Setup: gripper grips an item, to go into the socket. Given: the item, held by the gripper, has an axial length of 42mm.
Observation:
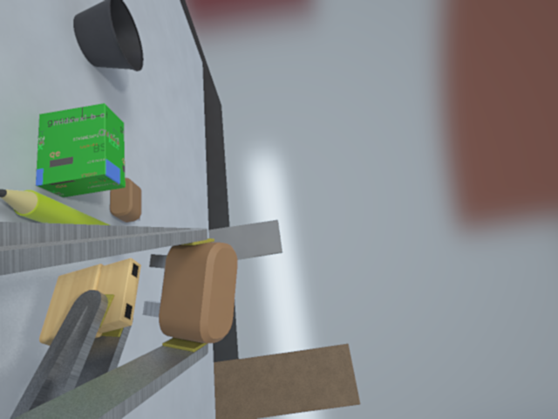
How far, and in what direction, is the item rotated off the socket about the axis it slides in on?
23 degrees counterclockwise
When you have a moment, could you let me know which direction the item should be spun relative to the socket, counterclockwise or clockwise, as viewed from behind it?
Clockwise
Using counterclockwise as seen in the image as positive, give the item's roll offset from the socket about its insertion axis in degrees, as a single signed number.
23
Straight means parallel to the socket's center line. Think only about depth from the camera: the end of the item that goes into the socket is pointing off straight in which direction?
Away from the camera
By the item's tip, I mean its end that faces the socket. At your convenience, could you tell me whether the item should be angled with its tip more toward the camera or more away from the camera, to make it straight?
Toward
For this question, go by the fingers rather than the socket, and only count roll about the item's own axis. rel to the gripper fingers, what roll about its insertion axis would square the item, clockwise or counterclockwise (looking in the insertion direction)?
counterclockwise
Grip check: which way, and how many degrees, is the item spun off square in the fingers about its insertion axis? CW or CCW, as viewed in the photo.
CW 11°
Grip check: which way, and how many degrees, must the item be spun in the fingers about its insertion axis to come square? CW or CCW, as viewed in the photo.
CCW 11°
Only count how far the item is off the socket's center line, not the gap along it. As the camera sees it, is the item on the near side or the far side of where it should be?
the near side
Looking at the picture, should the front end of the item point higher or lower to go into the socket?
lower
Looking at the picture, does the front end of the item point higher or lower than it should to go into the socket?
higher
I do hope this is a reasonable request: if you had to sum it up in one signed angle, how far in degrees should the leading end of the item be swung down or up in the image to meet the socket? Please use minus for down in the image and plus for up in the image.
-16°
